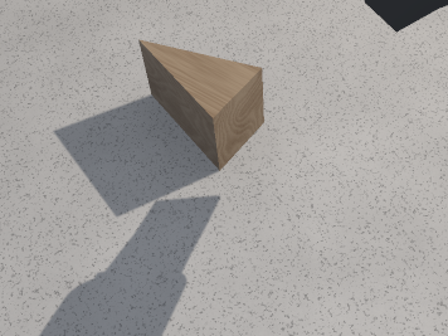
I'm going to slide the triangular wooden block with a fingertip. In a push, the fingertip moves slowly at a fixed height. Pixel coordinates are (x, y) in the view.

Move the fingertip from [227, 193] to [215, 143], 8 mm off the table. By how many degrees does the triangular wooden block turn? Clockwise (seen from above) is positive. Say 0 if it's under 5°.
0
